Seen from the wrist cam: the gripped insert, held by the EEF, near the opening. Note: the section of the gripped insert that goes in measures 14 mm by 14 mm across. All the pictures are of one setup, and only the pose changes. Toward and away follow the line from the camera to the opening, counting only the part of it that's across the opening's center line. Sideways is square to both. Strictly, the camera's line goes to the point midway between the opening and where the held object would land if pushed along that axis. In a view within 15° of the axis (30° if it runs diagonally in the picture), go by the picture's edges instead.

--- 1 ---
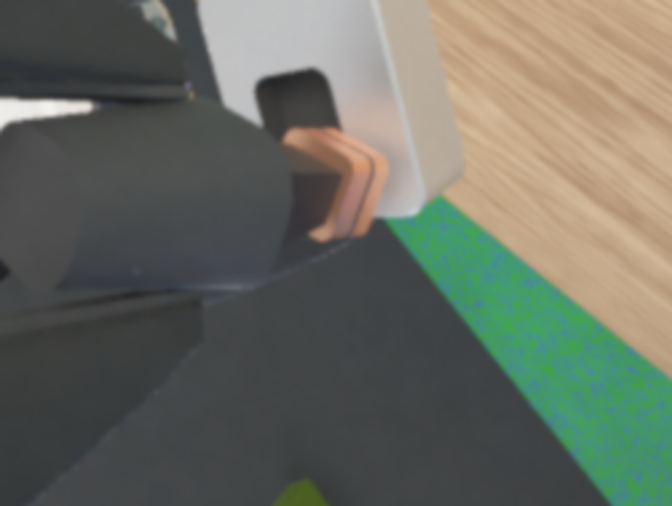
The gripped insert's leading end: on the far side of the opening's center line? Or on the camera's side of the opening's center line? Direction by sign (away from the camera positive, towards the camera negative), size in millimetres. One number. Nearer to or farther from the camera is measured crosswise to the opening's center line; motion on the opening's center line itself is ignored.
-3.9

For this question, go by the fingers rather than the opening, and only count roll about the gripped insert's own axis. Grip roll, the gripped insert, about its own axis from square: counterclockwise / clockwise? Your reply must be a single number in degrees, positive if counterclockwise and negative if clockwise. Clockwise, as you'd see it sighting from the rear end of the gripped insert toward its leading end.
-29

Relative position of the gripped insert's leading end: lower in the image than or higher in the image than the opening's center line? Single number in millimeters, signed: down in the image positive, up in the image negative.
13.0

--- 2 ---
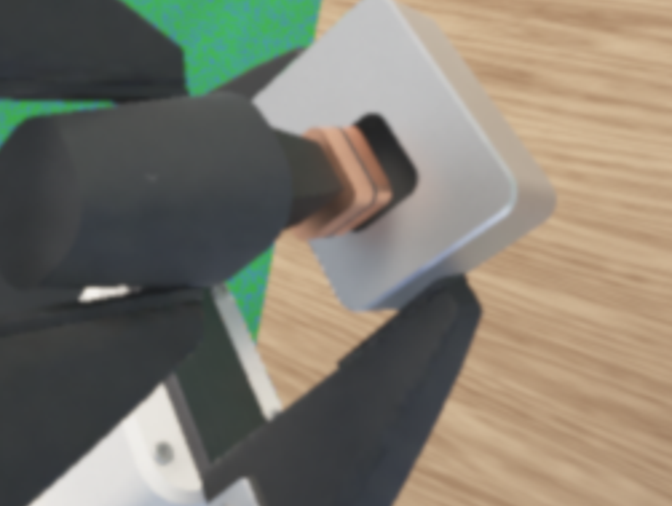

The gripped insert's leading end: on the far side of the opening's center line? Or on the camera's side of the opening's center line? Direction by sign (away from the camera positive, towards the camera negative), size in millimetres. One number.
1.6

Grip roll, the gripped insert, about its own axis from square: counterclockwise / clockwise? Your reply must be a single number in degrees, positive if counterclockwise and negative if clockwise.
29

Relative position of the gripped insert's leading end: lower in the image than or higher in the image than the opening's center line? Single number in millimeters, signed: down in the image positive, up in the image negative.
2.0

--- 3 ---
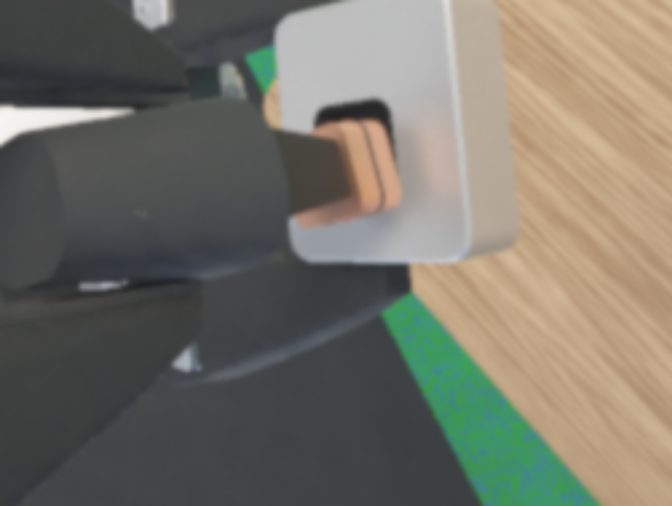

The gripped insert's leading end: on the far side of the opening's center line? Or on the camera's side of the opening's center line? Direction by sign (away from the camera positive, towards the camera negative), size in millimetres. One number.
-3.9

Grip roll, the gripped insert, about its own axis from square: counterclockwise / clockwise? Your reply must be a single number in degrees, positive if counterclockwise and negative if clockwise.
11

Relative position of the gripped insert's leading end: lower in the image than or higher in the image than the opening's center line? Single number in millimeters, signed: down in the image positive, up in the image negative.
3.7

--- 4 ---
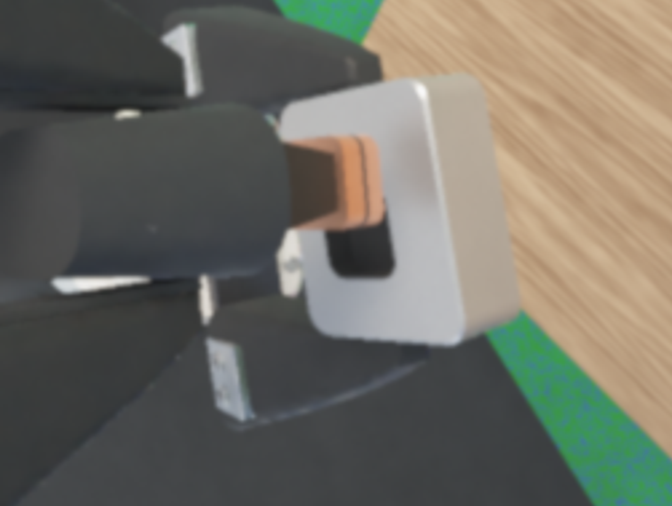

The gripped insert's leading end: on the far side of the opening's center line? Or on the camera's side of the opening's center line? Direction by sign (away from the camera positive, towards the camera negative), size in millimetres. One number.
-9.8

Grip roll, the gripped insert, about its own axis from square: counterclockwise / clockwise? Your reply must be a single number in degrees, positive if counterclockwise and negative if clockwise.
0

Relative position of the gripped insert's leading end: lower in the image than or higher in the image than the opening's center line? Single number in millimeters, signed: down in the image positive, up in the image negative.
-8.9

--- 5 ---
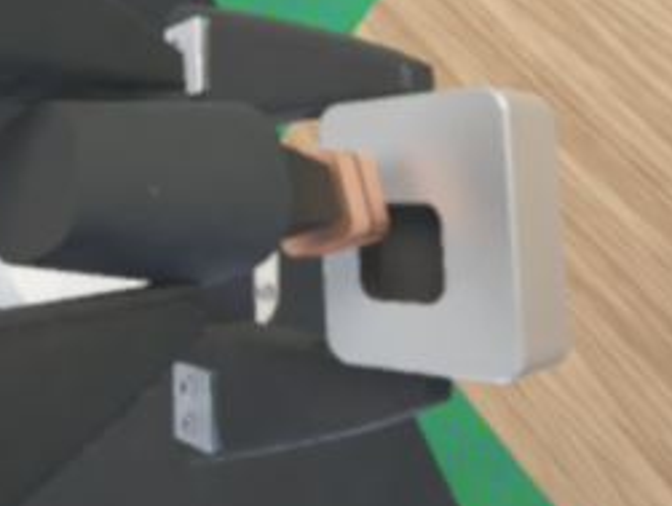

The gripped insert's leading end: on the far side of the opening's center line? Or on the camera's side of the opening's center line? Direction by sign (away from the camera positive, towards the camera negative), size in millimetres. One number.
5.0

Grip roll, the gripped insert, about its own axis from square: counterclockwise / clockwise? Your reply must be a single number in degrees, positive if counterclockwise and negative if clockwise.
15

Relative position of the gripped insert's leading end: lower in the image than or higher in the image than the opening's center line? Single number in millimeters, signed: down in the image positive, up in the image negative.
-8.0

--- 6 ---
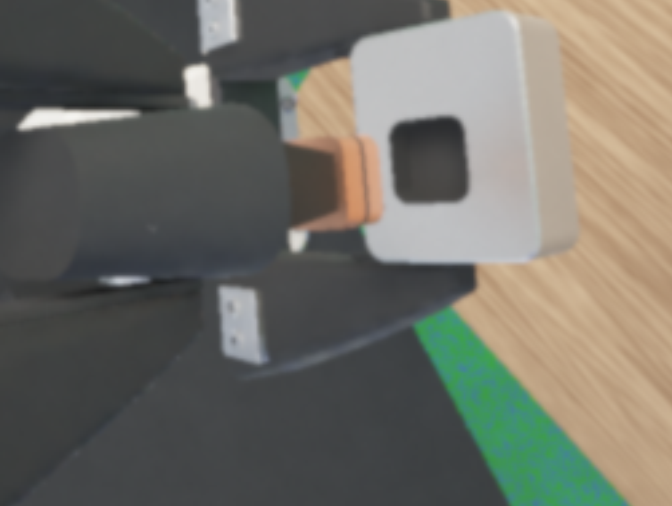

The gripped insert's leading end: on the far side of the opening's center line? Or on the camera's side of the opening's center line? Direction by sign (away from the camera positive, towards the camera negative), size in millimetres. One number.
-0.8

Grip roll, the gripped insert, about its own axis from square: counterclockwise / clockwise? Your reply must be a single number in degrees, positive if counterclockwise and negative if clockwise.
0

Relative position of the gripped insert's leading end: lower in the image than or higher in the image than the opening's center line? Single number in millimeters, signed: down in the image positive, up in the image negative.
2.7

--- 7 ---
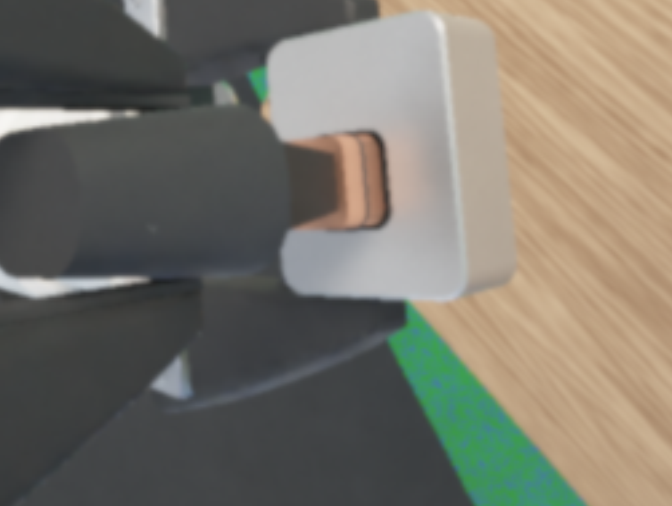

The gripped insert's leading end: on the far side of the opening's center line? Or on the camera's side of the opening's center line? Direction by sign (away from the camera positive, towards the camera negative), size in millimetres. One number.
0.0

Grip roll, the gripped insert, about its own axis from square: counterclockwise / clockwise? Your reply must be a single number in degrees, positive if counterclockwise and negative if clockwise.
0

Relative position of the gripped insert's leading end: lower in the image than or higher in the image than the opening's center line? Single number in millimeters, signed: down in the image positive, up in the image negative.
0.0

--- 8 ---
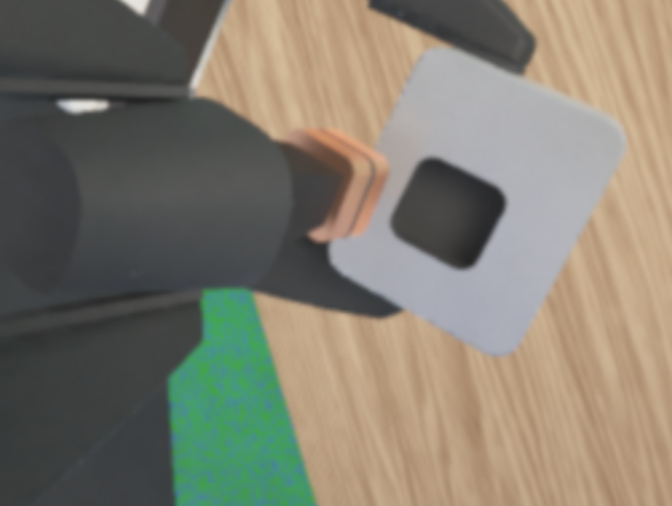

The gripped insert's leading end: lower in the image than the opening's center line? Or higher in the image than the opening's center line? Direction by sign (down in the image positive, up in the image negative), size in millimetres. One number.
-6.1

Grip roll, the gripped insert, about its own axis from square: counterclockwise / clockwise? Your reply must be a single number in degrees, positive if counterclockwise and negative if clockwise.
-31

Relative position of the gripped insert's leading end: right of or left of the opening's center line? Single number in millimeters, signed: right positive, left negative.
-13.9
